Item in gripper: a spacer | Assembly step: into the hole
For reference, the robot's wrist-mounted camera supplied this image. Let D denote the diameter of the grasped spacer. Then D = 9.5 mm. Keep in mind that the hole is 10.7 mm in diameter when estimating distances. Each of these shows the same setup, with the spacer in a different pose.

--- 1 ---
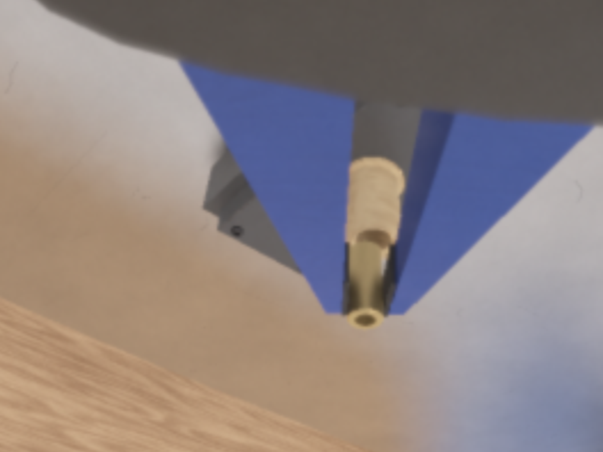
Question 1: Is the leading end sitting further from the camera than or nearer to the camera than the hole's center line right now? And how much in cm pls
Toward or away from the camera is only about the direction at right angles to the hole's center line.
Nearer, 0.5 cm
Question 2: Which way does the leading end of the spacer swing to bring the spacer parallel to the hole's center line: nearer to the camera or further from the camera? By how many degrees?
0°

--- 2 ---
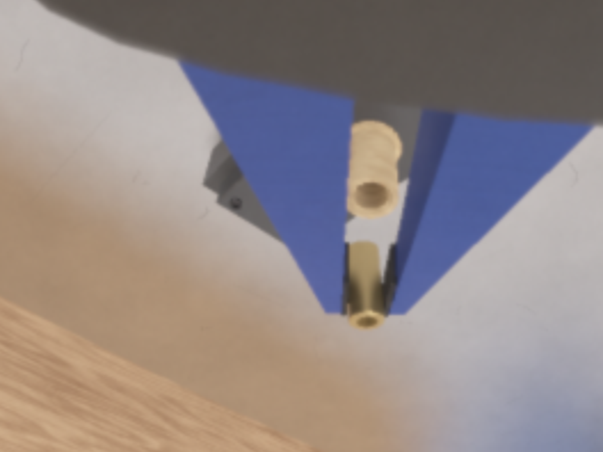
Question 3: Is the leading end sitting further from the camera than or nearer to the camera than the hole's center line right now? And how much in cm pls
Further, 0.3 cm
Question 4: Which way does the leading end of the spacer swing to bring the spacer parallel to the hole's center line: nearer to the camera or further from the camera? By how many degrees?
Further, 9°

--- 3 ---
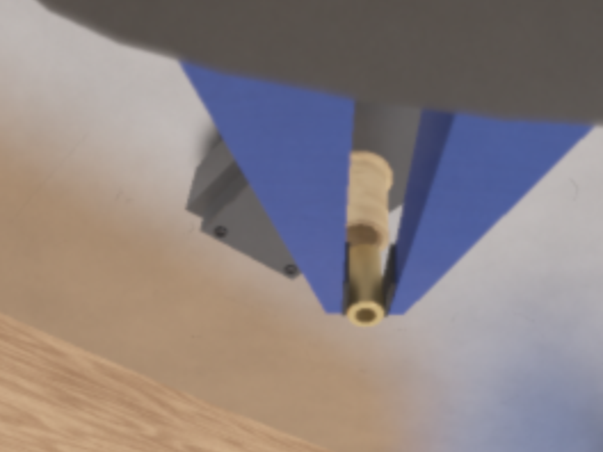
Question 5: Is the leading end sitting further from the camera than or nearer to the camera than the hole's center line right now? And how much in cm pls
Further, 0.4 cm
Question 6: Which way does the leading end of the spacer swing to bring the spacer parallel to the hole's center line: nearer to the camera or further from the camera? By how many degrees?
Nearer, 8°

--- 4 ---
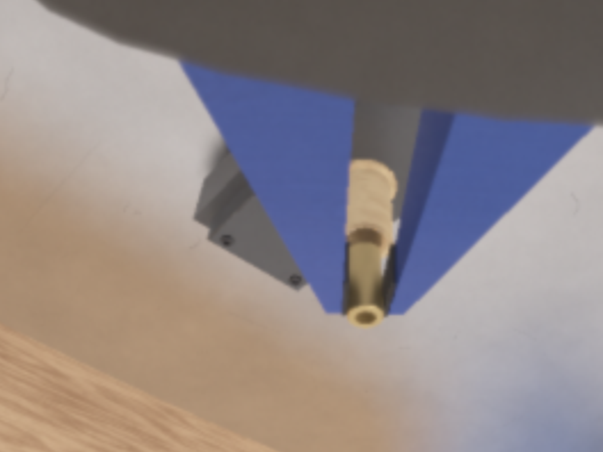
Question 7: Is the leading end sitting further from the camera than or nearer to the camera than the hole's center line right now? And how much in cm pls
0.0 cm
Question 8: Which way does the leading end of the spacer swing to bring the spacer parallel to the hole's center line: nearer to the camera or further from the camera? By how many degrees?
0°
